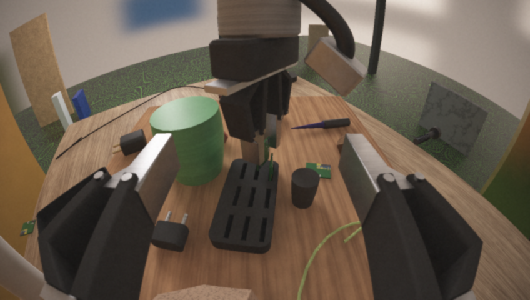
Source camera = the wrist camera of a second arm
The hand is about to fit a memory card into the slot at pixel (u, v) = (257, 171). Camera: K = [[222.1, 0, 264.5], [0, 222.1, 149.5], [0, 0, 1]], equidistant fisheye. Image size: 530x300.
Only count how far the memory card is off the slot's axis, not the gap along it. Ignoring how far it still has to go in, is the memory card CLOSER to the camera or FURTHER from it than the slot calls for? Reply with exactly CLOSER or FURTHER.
FURTHER
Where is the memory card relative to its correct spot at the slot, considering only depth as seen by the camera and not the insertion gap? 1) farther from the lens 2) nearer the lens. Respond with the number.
1
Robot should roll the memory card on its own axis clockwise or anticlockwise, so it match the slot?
anticlockwise
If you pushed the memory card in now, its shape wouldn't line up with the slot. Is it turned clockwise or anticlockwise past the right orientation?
It's turned clockwise past it.
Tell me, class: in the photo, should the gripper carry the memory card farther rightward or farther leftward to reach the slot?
It should carry it farther leftward.
